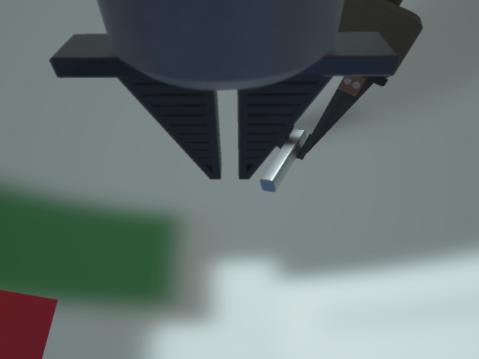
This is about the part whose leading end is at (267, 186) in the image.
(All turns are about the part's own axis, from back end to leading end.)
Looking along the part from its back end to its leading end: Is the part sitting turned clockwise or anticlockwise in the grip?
Clockwise

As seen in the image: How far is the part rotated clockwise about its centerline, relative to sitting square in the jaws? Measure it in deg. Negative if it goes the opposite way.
-30
